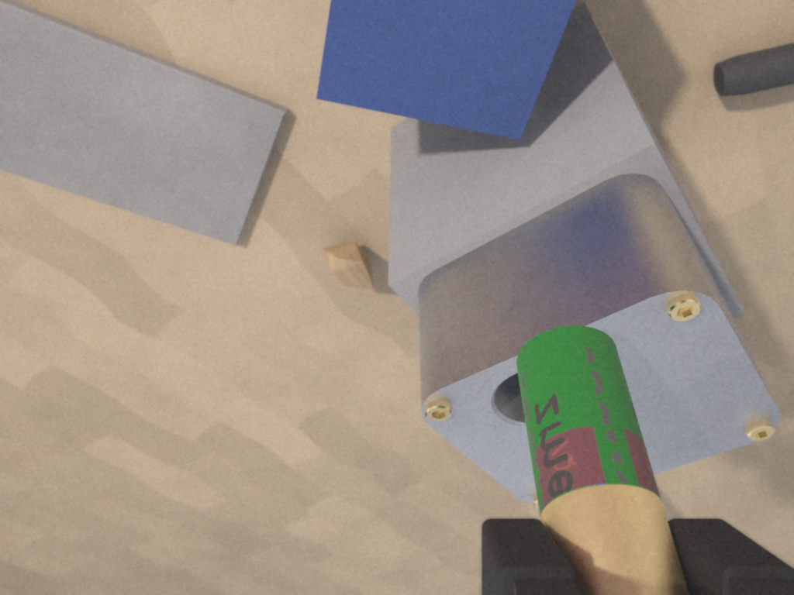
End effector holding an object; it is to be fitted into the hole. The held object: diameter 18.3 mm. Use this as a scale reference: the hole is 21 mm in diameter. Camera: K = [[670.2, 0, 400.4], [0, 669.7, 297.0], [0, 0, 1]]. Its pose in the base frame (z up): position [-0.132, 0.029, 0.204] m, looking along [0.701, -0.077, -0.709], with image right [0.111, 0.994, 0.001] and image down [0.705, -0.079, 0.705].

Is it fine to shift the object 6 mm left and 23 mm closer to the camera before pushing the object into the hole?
Not yet. That move goes the wrong way. Move the object 6 mm left and 23 mm farther from the camera. Then slide it straight in.

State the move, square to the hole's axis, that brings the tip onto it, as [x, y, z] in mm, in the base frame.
[24.1, -2.1, 0.0]

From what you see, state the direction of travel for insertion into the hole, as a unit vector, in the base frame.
[0.00, 0.00, -1.00]

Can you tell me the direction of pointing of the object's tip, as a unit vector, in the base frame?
[-0.02, 0.00, -1.00]
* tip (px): (565, 356)
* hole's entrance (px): (542, 399)
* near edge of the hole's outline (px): (536, 370)
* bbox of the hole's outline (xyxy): [495, 368, 591, 426]
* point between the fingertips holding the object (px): (603, 563)
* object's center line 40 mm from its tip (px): (614, 573)
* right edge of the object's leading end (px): (616, 348)

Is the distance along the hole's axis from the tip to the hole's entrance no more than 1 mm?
no
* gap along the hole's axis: 8 mm
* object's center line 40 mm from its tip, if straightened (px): (614, 571)
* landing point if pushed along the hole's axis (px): (558, 324)
